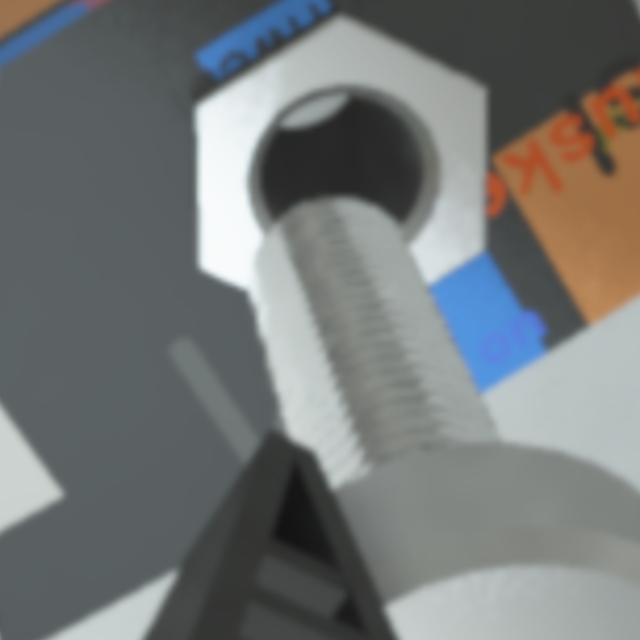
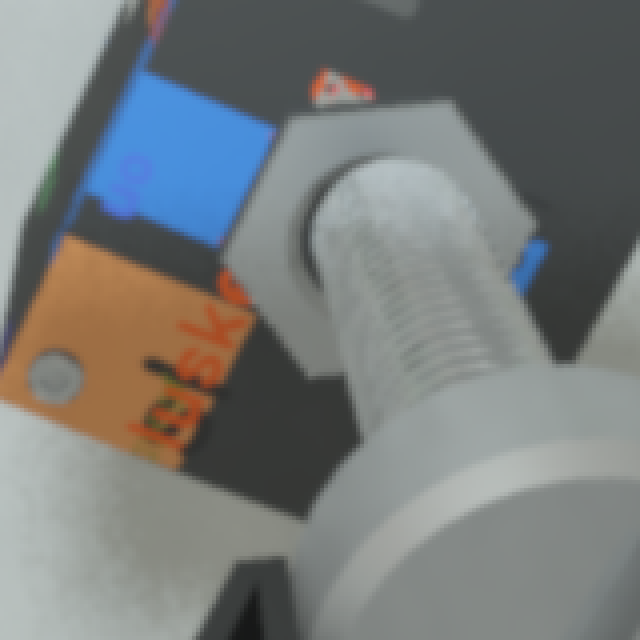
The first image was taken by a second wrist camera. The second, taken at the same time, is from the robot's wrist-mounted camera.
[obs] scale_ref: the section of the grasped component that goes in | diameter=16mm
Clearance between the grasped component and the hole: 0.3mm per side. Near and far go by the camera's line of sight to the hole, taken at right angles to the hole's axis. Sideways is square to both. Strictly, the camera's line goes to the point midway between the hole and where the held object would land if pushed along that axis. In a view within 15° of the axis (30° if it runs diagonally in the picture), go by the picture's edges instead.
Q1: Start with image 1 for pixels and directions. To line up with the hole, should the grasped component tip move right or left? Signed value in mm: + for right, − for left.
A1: 4.4

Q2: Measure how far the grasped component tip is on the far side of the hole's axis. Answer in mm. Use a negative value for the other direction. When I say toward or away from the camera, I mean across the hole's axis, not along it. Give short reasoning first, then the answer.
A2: Image 1: leading end at (330, 275), hole at (344, 181)
Image 2: leading end at (393, 231), hole at (380, 244)
Let g be the gap along the axis, d the offset away from image 1's camera, and s the offset to the right in image 1
s ≈ -4.4 mm
In image 1 it looks 7.5 mm out along the axis: 0.33 g + 0.94 d + 0.03 s = 7.5
In image 2 it looks -0.7 mm out along the axis: 0.36 g - 0.77 d + 0.52 s = -0.7
Solving: g = 12.4 mm, d = 3.8 mm
Final answer: 3.8
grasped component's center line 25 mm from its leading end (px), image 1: (368, 383)
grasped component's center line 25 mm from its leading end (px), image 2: (431, 328)
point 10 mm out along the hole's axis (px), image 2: (393, 277)
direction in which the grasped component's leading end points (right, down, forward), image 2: [0.02, -0.17, 0.99]
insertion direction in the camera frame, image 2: [0.02, -0.17, 0.99]
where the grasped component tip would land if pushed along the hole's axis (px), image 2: (377, 191)
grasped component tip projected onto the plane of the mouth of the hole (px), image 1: (315, 230)
